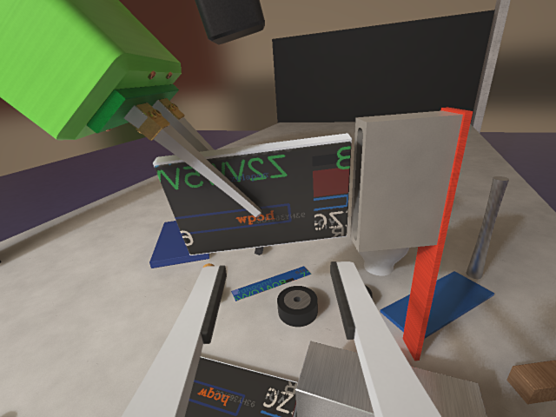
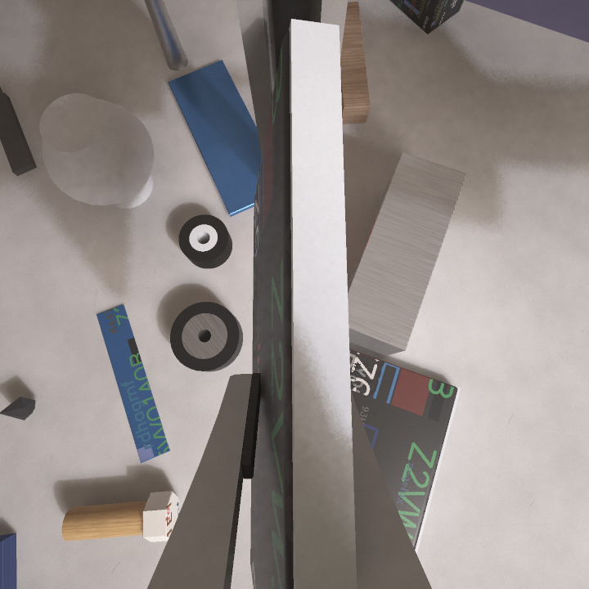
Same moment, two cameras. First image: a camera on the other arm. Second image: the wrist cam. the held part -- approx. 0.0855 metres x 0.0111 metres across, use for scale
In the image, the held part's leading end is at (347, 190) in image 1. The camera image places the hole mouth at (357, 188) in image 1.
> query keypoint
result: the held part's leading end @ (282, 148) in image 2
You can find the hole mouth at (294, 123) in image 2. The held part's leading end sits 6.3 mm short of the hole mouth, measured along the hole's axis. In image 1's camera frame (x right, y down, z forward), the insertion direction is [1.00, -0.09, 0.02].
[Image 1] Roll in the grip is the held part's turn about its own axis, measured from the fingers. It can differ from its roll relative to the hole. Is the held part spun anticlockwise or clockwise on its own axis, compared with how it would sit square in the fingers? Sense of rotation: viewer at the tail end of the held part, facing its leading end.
Clockwise

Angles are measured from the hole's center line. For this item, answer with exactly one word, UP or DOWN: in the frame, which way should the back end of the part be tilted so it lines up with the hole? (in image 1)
UP

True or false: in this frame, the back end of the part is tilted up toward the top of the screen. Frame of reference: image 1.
False

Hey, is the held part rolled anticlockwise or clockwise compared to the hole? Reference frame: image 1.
Clockwise

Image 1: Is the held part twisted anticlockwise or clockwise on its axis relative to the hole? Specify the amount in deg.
11° clockwise

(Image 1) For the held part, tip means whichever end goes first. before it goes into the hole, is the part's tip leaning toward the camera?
yes

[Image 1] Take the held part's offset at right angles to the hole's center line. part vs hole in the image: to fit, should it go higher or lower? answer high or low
high

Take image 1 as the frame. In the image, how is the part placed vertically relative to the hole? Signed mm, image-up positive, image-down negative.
-1.1 mm

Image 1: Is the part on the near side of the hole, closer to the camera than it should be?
No

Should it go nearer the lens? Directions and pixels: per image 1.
Yes
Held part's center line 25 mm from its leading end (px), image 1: (313, 194)
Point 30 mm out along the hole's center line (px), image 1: (316, 191)
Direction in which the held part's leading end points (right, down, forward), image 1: [0.99, -0.12, -0.01]
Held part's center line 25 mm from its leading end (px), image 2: (282, 229)
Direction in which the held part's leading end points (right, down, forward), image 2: [-0.01, -0.99, 0.16]
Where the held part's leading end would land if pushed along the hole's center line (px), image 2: (281, 129)
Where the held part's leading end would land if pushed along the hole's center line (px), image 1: (355, 189)

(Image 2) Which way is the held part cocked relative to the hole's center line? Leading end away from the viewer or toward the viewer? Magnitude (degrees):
3° toward

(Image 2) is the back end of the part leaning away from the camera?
yes
